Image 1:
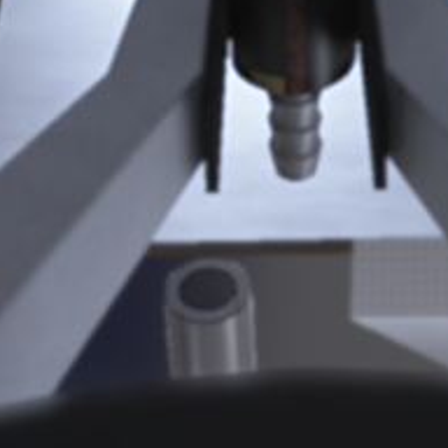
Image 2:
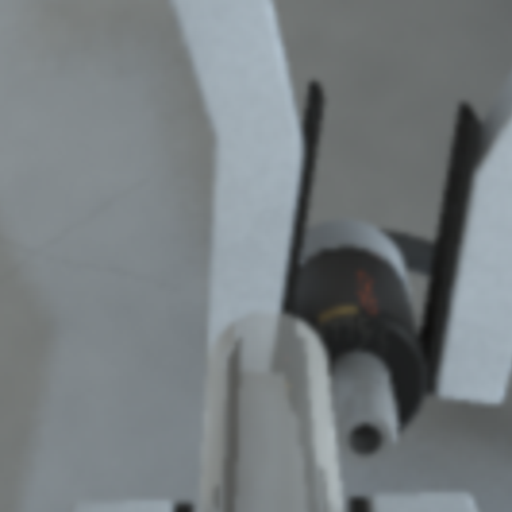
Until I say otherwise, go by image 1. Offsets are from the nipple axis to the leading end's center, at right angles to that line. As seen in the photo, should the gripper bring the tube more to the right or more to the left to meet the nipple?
It should bring it more to the right.
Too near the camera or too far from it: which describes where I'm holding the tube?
Too near the camera.
